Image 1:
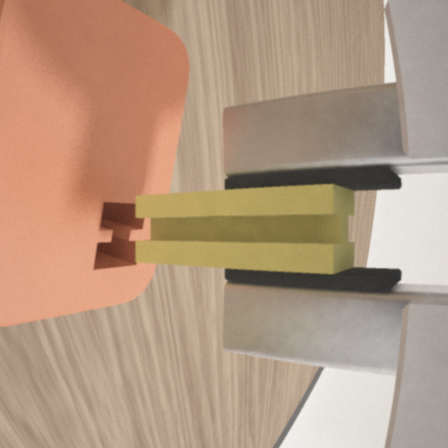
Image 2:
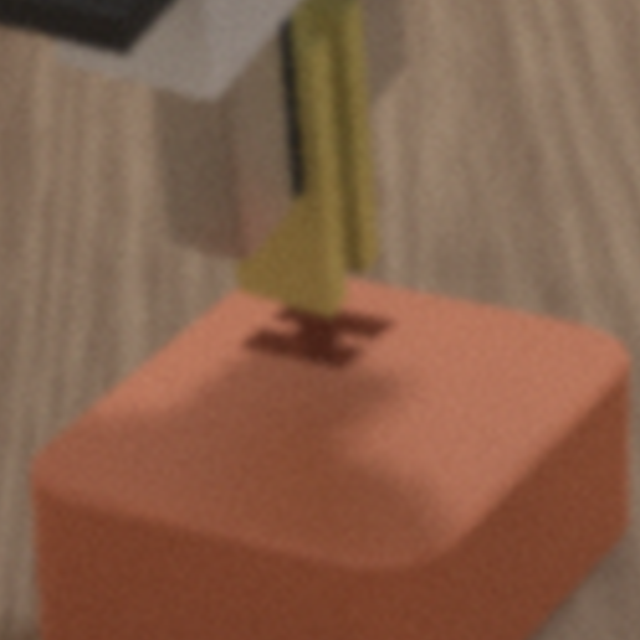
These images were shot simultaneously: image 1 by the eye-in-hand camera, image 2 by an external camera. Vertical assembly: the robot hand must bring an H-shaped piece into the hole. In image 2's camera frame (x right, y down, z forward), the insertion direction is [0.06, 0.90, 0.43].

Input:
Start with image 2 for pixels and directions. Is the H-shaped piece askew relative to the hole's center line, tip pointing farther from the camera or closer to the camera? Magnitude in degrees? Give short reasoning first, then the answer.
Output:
If it were straight, the H-shaped piece would be seen about 65° from end-on
It's seen about 52° from end-on
Its back end leans 65 - 52 = 13° closer to the camera, so its tip points farther from the camera
Answer: Farther, 13°
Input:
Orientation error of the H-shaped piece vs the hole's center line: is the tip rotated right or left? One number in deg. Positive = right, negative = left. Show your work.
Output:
Tip at [308, 273]
10 mm back along its center line: [303, 211]
If it were straight, that would be at [306, 201]
The difference has a component of 3.5 px left
At about 7.96 px/mm, that's 3.5 / 7.96 = 0.4 mm
Its back end leans asin(0.4 / 10) = 2° that way, so its tip points right
Answer: 2
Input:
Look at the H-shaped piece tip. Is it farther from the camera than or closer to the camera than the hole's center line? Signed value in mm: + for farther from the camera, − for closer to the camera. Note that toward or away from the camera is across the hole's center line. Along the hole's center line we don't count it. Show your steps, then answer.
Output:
Image 2: tip at [308, 273], hole at [317, 333]
Image 1: tip at [157, 229], hole at [121, 235]
Let g be the gap along the axis, d the offset away from image 2's camera, and s the offset to the right in image 2
s ≈ -0.9 mm
In image 2 it looks 7.6 mm out along the axis: 0.9 g + 0.44 d = 7.6
In image 1 it looks -3.6 mm across the axis (down is positive): 0.76 d + 0.65 s = -3.6
Solving: g = 10.4 mm, d = -4.0 mm
Answer: -4.0
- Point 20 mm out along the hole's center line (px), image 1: [194, 258]
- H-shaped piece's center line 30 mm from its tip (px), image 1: [290, 229]
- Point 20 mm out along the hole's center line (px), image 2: [313, 191]
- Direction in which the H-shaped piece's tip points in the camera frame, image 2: [0.12, 0.78, 0.61]
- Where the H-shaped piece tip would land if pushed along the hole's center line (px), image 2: [311, 347]
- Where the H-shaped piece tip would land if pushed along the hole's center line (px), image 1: [120, 218]
